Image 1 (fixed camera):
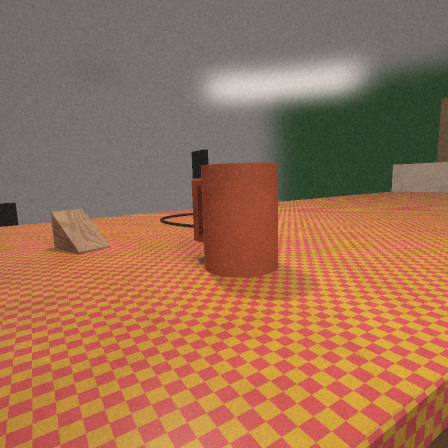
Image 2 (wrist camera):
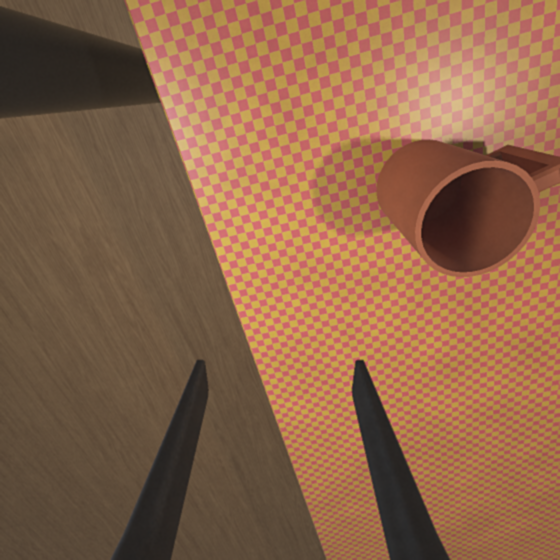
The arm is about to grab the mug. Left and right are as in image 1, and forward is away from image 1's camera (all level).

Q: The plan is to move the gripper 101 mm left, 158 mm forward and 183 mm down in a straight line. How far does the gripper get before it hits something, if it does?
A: About 172 mm
